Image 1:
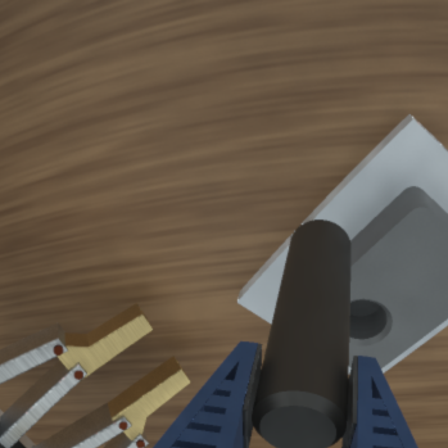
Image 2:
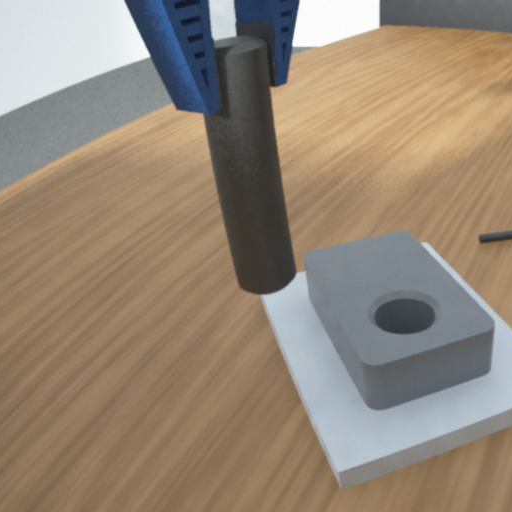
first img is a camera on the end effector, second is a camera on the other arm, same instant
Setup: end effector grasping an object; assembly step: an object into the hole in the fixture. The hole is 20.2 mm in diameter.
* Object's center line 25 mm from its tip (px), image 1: (315, 286)
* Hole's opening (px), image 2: (404, 311)
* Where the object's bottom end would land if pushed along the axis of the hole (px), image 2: (272, 306)
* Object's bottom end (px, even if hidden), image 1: (320, 243)
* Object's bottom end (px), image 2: (268, 280)
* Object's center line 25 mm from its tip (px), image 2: (254, 212)
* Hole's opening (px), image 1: (362, 323)
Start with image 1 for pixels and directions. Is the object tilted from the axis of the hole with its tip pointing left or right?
Right
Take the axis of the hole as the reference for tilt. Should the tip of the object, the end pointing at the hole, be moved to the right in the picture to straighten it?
No
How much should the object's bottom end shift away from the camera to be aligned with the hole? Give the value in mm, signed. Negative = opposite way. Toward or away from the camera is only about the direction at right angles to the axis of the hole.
42.2
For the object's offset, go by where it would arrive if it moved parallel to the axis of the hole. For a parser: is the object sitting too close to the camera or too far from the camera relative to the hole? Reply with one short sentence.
It is too close to the camera.
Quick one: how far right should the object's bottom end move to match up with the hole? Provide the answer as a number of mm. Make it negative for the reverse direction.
13.9
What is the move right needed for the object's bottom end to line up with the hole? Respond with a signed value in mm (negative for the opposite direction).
13.9
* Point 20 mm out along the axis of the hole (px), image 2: (403, 257)
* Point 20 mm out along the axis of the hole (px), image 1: (364, 357)
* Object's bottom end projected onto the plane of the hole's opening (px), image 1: (321, 229)
